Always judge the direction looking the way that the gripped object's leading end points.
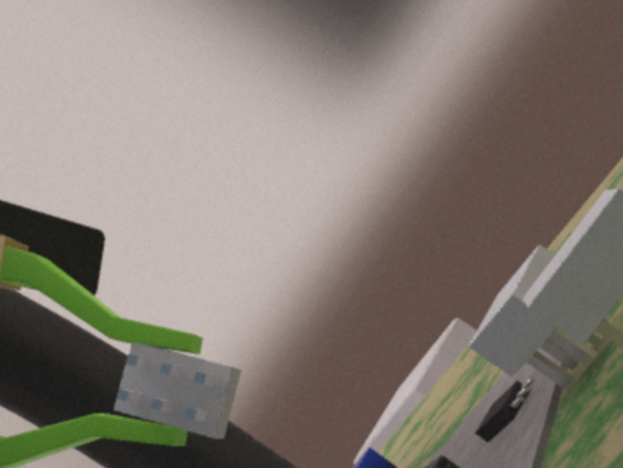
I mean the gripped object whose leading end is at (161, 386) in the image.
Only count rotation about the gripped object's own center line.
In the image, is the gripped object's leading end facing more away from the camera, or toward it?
Toward
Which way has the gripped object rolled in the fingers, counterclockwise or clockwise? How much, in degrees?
Counterclockwise, 5°
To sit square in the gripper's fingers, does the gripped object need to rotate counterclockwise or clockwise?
Clockwise
